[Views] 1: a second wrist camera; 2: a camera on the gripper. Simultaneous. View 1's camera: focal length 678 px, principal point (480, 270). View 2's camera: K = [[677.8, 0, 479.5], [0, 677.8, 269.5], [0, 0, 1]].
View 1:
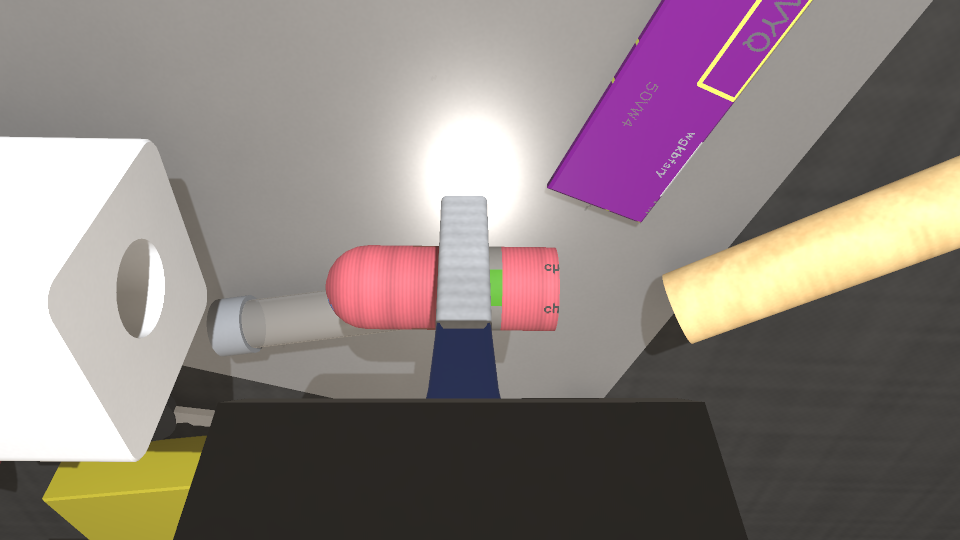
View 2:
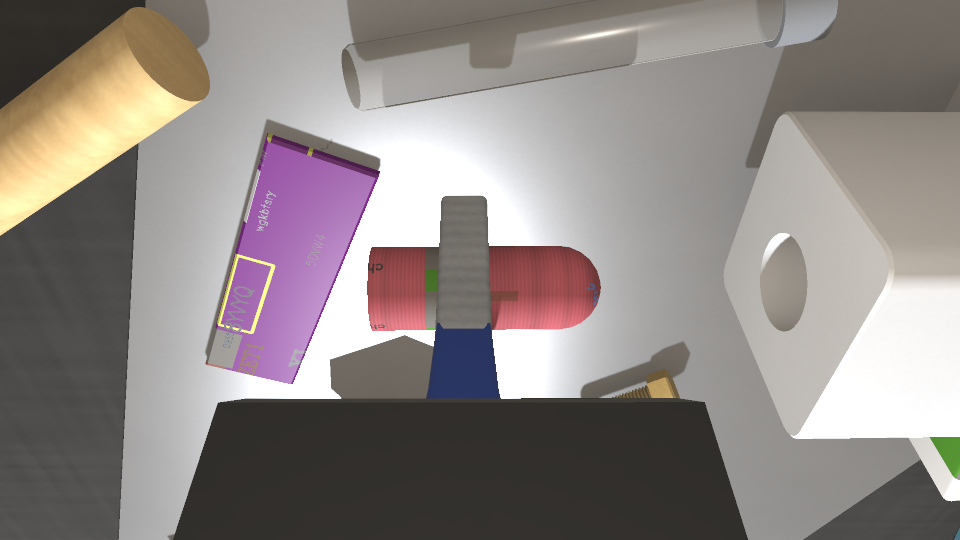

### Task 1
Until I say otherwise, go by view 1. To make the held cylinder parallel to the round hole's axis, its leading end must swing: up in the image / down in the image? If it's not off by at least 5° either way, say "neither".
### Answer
neither
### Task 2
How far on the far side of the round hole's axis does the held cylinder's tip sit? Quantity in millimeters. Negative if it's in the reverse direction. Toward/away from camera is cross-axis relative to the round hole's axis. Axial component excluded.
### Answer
-0.7
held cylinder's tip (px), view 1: (327, 286)
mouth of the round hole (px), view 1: (142, 288)
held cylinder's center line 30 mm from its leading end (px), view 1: (506, 288)
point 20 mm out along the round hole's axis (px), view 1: (261, 289)
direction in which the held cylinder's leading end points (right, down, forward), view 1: [-1.00, -0.01, -0.01]
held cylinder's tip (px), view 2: (599, 287)
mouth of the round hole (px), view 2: (781, 282)
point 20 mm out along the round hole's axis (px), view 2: (665, 282)
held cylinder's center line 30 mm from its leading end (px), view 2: (421, 288)
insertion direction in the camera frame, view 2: [1.00, -0.01, 0.03]
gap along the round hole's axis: 31.2 mm
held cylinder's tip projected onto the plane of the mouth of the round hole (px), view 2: (780, 286)
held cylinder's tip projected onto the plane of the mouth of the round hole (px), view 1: (140, 284)
